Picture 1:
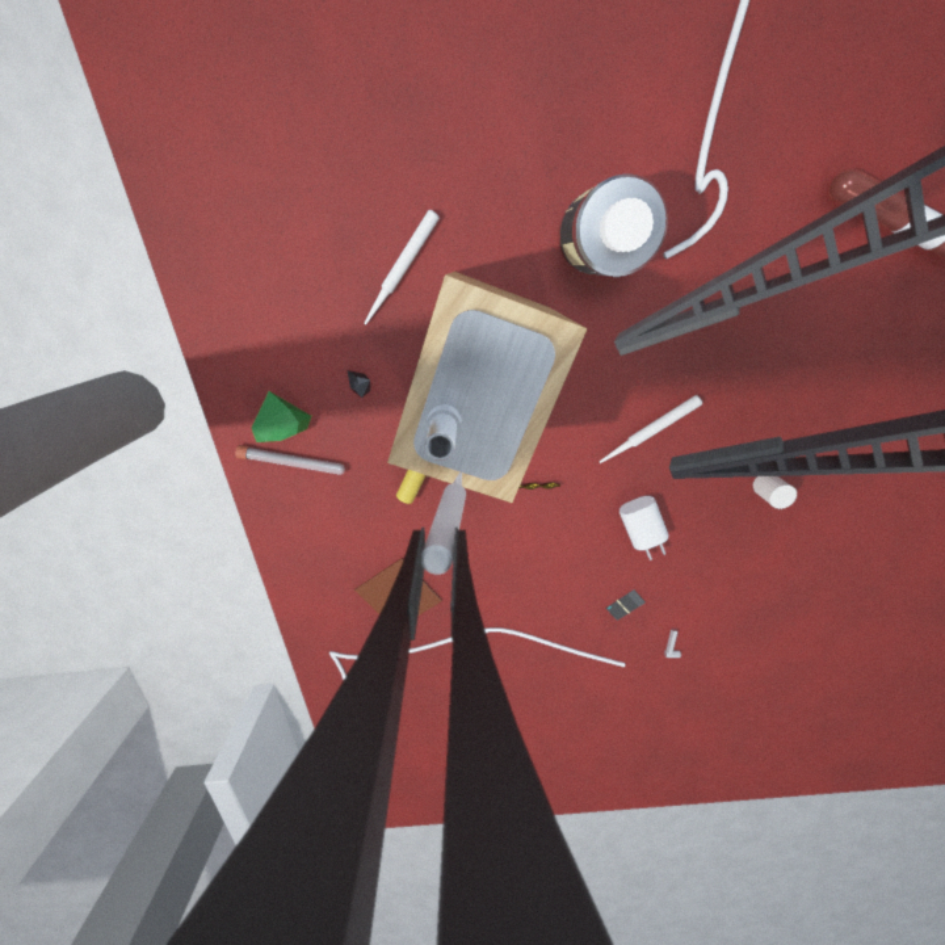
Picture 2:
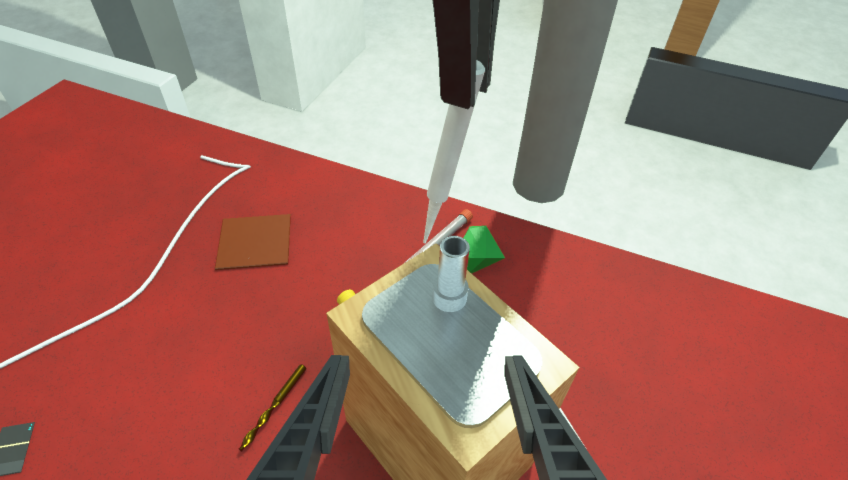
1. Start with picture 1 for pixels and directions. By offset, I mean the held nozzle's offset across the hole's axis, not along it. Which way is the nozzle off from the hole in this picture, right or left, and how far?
Right, 10.7 mm

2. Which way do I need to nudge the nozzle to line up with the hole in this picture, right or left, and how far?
Left, 10.7 mm

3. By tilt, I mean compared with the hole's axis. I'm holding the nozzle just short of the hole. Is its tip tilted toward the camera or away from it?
Away from the camera.

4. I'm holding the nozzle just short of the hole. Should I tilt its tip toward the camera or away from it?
Toward the camera.

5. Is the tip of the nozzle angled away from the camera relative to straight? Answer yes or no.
yes

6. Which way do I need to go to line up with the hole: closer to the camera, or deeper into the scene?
Closer to the camera.

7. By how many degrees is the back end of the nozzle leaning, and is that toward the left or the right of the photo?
4°, toward the left.

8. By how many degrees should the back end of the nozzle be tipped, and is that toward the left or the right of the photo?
4°, toward the right.
